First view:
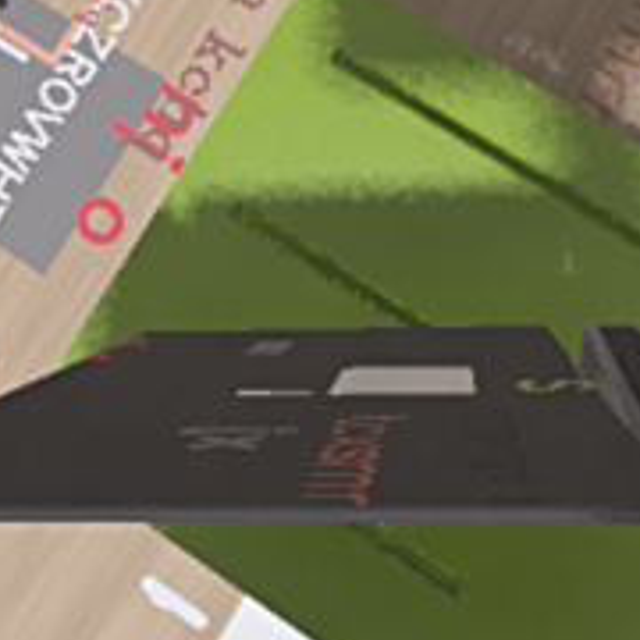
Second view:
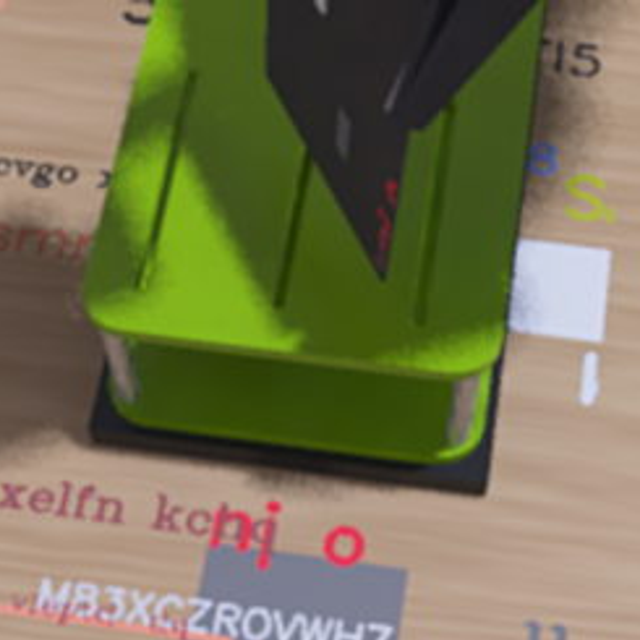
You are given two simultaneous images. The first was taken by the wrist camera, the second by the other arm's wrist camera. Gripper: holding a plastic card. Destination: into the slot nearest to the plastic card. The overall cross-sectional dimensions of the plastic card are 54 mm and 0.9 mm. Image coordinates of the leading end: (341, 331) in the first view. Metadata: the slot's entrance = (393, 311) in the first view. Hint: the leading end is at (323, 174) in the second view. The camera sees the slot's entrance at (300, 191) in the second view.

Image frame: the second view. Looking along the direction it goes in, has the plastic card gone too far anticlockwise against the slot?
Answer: Yes

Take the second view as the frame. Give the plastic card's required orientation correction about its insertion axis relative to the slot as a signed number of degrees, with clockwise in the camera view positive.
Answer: 33.4°

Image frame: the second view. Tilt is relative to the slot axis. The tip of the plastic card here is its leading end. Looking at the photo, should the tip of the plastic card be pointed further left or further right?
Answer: It should be pointed further right.

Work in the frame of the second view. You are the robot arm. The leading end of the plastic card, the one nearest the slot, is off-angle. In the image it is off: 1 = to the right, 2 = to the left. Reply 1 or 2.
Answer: 2

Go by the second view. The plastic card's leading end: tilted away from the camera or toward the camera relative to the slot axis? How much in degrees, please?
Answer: toward, 0.9 degrees

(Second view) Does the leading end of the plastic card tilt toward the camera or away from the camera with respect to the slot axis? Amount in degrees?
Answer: toward, 0.9 degrees

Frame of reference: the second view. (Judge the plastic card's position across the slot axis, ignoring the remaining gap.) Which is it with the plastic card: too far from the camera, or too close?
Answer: Too close to the camera, 5.2 mm.

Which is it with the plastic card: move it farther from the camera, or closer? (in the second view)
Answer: Move it farther from the camera, 5.2 mm.
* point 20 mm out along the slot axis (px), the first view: (387, 317)
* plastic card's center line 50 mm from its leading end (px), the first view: (288, 399)
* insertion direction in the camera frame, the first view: [0.09, 0.16, 0.98]
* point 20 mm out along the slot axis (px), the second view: (298, 121)
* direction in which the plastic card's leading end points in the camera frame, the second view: [-0.05, 0.37, 0.93]
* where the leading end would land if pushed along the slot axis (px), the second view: (323, 211)
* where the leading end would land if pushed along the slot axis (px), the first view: (348, 327)
